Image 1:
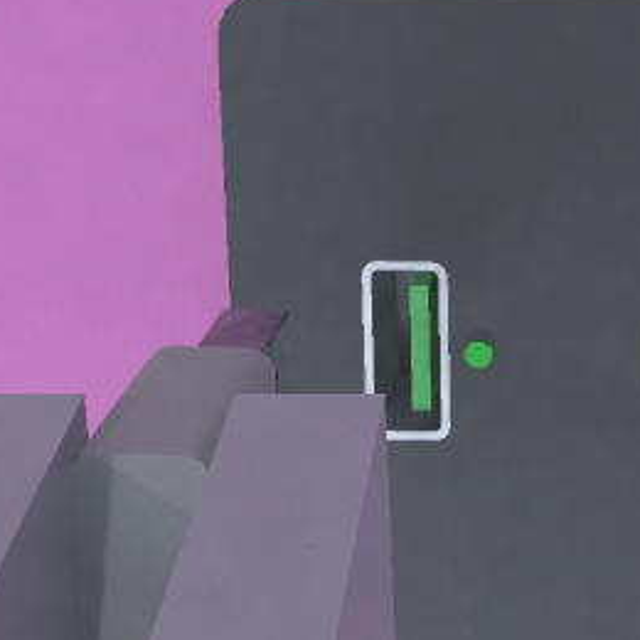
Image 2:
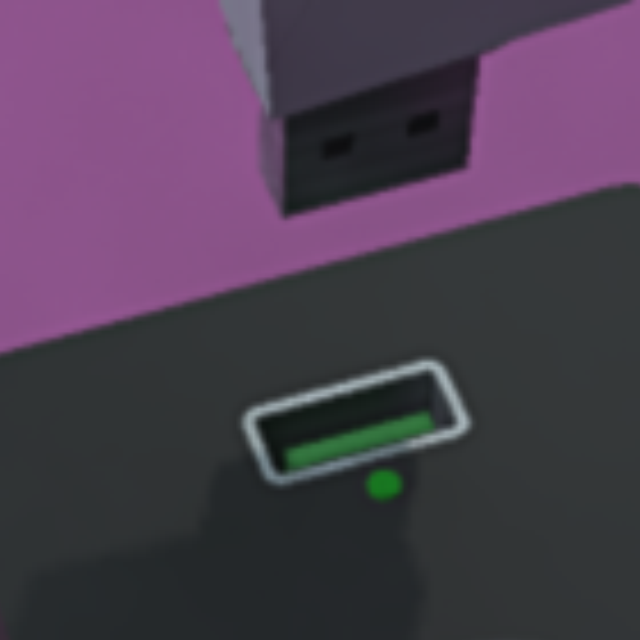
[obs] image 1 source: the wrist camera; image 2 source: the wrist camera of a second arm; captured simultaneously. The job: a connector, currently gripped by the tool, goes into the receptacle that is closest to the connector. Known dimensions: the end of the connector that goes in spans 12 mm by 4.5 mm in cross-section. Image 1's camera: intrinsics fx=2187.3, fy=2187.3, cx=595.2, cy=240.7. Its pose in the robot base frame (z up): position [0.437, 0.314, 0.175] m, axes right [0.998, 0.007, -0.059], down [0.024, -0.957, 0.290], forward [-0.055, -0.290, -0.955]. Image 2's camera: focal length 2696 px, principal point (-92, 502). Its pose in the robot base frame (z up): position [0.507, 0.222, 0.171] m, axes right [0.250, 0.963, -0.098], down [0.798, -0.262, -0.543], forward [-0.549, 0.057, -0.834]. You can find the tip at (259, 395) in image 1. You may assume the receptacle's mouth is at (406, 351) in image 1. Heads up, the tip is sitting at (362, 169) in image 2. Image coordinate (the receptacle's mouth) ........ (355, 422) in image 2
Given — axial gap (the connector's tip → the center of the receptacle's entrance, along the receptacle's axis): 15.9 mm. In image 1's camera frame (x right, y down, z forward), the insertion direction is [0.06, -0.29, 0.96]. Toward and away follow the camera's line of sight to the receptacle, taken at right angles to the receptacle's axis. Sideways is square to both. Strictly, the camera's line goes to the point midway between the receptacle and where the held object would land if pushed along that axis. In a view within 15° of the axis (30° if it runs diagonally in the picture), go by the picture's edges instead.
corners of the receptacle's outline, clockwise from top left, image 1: (370, 269), (438, 270), (441, 432), (375, 430)
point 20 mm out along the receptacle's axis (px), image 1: (362, 457)
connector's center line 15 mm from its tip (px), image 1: (207, 486)
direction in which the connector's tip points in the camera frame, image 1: [0.06, -0.29, 0.96]
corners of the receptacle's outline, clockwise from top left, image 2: (250, 417), (433, 367), (461, 426), (275, 478)
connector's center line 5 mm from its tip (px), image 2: (366, 115)
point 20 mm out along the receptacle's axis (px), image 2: (369, 226)
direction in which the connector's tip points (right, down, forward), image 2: [0.10, 0.54, 0.83]
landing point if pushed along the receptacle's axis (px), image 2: (352, 325)
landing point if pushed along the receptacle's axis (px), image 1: (304, 316)
